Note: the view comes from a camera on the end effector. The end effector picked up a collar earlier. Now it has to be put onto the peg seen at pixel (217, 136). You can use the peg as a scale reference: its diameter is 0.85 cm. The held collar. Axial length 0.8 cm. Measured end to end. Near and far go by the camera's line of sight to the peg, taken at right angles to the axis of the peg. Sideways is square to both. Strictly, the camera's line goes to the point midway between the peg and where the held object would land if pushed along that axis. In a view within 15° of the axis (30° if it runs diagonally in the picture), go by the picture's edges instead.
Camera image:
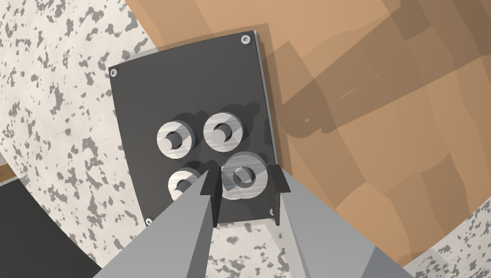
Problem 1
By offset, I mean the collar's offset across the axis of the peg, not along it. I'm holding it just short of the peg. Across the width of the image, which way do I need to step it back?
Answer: To the left.

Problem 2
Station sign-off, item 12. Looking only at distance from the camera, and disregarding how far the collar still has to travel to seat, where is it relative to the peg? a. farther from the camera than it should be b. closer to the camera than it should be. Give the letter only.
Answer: a
